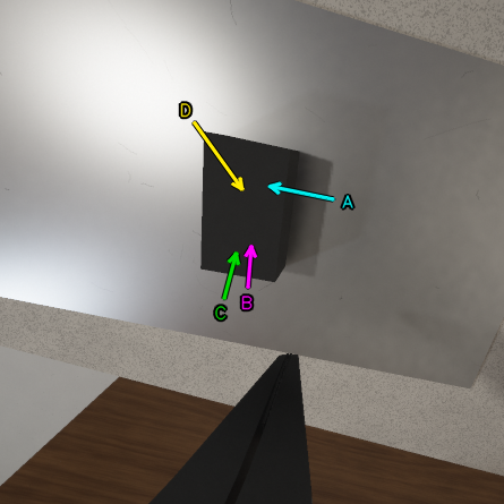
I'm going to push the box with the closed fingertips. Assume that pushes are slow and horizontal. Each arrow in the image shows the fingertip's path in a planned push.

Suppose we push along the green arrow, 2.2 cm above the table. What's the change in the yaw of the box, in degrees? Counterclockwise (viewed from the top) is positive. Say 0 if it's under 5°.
0
